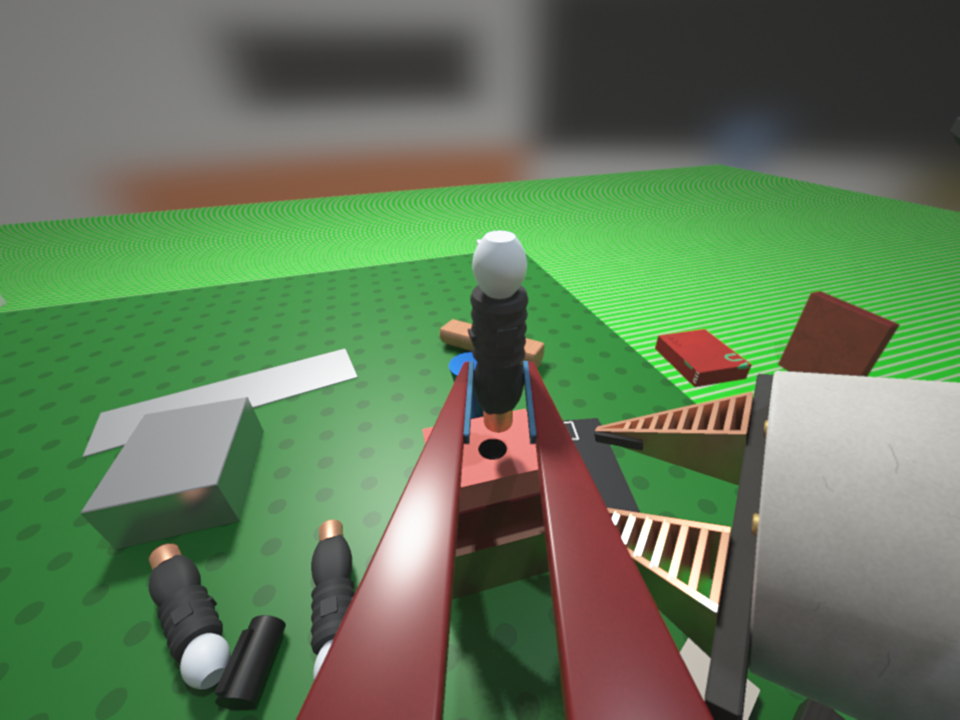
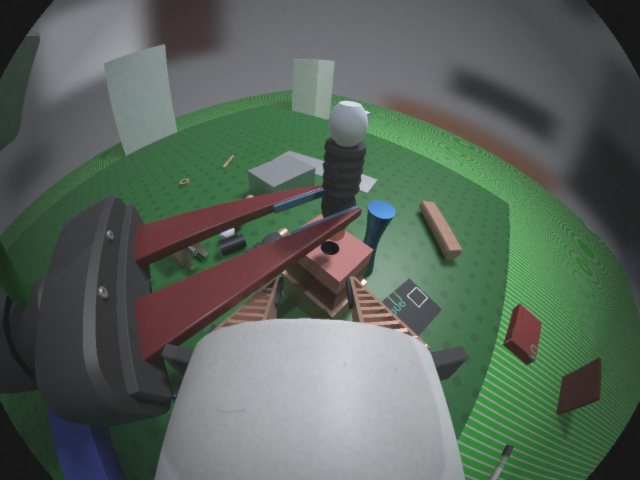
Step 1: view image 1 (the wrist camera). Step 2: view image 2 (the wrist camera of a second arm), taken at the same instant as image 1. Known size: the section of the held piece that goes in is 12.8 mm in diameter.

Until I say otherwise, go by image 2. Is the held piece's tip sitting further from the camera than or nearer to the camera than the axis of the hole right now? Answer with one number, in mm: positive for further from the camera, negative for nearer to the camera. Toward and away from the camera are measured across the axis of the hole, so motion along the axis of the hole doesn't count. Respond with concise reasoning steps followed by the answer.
Image 2: tip at [334, 234], hole at [329, 247]
Image 1: tip at [498, 422], hole at [492, 448]
Let g be the gap along the axis, d the offset away from image 2's camera, and s the offset to the right in image 2
s ≈ 1.8 mm
In image 2 it looks 9.4 mm out along the axis: 0.67 g + 0.74 d - 0.01 s = 9.4
In image 1 it looks 2.7 mm across the axis (right is positive): -0.75 d + 0.67 s = 2.7
Solving: g = 16.3 mm, d = -2.0 mm
Answer: -2.0
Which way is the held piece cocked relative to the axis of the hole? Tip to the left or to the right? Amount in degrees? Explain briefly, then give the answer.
Tip at [334, 234]
50 mm back along its center line: [343, 166]
If it were straight, that would be at [345, 165]
The difference has a component of 2.3 px to the left
At about 1.98 px/mm, that's 2.3 / 1.98 = 1.2 mm
Its back end leans asin(1.2 / 50) = 1° that way, so its tip points to the right
Answer: 1° right
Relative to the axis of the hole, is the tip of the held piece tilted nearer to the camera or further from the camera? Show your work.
If it were straight, the held piece would be seen about 46° from end-on
It's seen about 43° from end-on
Its back end leans 46 - 43 = 3° nearer to the camera, so its tip points further from the camera
Answer: further
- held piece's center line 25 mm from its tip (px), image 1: [498, 378]
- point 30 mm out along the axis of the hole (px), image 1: [491, 398]
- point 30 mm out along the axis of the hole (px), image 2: [334, 215]
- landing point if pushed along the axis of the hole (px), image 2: [332, 250]
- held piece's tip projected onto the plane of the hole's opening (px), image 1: [498, 448]
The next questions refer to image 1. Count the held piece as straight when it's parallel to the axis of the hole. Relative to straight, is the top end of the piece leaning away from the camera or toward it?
It leans 3 degrees toward the camera.
